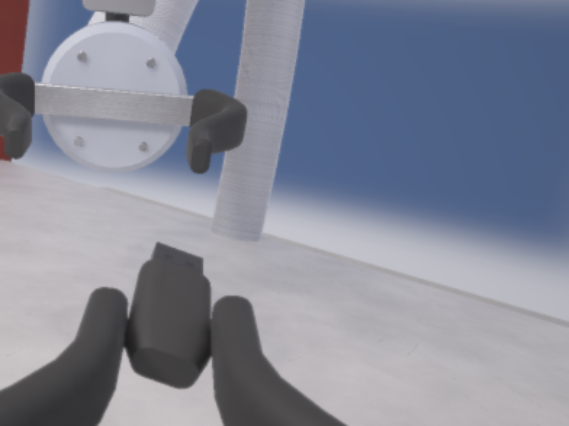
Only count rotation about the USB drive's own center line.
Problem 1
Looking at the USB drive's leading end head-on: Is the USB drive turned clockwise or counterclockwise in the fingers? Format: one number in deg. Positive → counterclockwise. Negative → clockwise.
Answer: +17
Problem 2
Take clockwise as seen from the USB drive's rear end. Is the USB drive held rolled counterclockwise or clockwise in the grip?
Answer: clockwise
